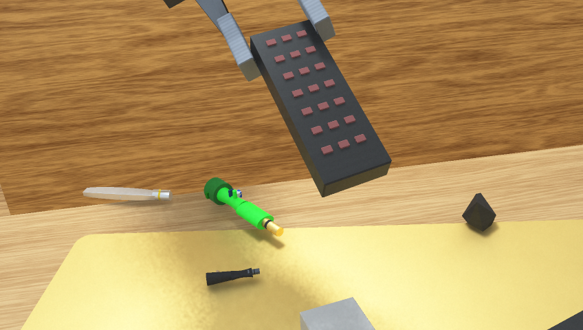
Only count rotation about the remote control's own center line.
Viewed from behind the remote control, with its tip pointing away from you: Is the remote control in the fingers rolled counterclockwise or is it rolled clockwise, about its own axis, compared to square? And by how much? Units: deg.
counterclockwise, 19°

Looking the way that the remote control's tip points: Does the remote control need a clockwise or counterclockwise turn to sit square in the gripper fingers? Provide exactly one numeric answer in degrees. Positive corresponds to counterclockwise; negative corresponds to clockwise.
-19

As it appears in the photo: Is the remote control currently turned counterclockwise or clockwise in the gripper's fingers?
clockwise
